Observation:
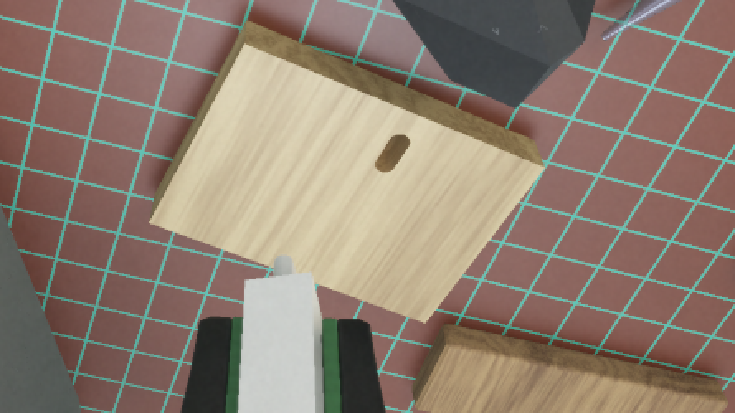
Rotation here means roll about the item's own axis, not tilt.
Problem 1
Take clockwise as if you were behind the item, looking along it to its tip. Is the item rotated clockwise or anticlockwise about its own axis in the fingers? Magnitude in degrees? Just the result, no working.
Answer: Anticlockwise, 11°
